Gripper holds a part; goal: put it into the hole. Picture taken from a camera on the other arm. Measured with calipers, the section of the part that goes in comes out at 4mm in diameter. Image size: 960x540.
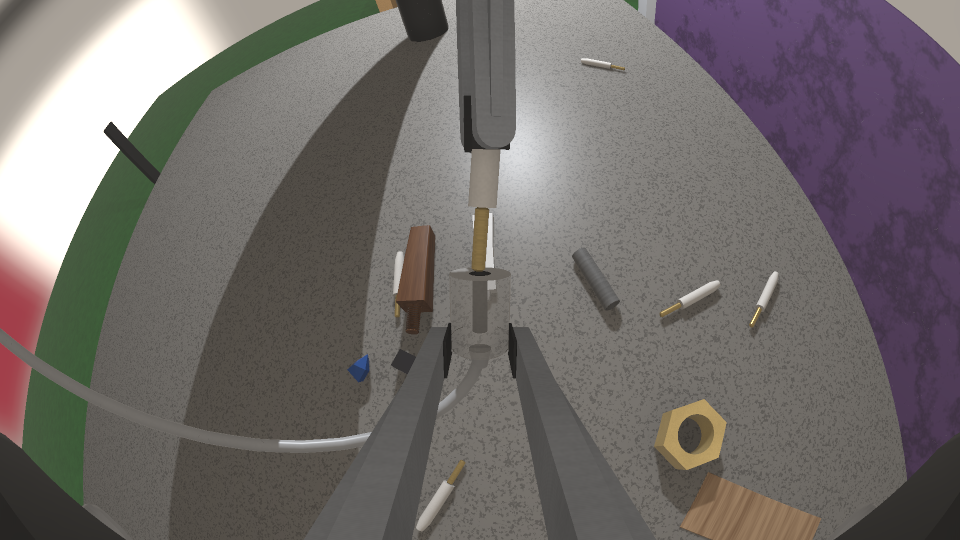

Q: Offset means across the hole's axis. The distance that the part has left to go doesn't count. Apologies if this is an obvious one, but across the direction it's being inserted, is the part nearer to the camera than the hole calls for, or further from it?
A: nearer
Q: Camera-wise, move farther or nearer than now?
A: Farther
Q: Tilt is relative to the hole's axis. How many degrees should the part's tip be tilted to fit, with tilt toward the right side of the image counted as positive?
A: 4°
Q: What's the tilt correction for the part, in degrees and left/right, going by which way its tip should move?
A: 4° right
